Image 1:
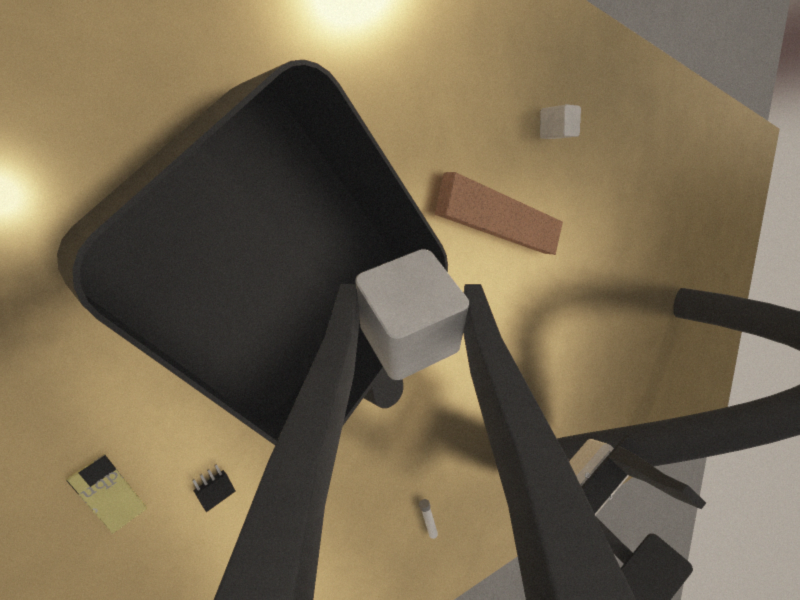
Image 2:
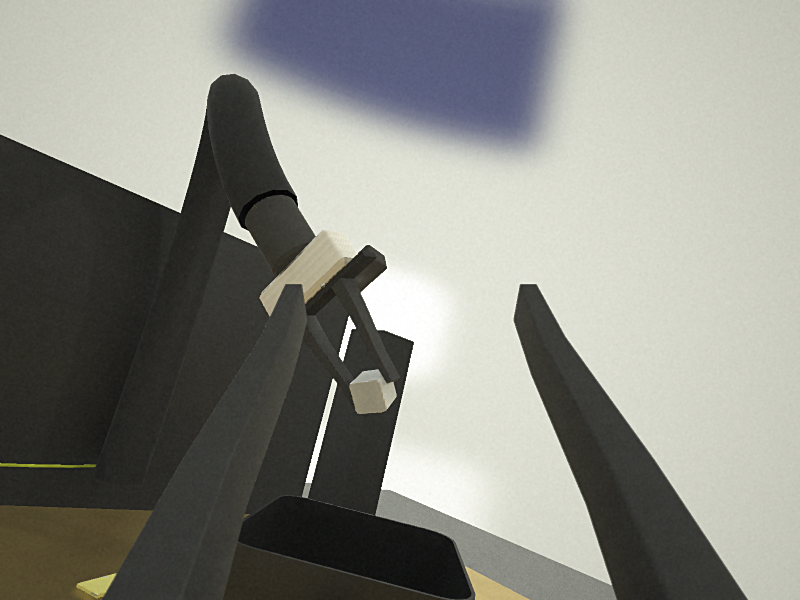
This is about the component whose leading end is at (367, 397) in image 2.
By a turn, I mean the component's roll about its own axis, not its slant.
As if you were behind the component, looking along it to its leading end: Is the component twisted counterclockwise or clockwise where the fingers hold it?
counterclockwise

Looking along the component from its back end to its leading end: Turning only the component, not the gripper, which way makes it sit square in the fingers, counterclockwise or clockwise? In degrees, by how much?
28° clockwise

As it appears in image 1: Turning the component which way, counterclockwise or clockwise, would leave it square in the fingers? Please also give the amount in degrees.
28° clockwise
